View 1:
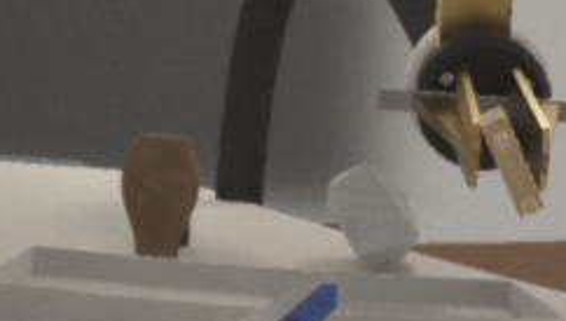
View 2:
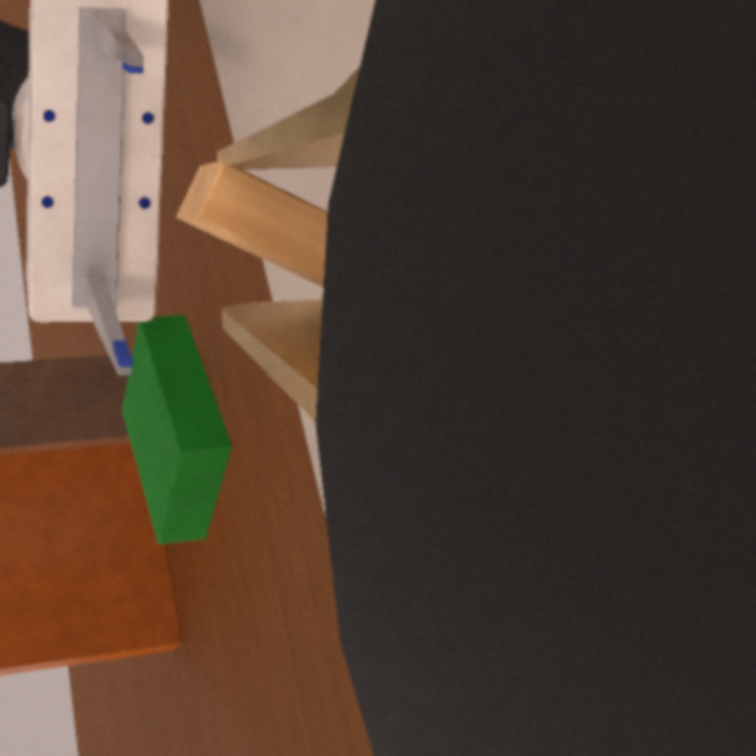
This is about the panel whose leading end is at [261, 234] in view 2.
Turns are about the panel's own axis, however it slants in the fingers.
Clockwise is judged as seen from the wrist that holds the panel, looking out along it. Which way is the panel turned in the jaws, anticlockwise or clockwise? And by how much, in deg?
clockwise, 27 degrees
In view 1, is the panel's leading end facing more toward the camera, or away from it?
toward
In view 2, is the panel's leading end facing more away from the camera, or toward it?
away
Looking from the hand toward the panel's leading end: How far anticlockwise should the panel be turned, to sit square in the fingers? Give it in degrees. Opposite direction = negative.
27
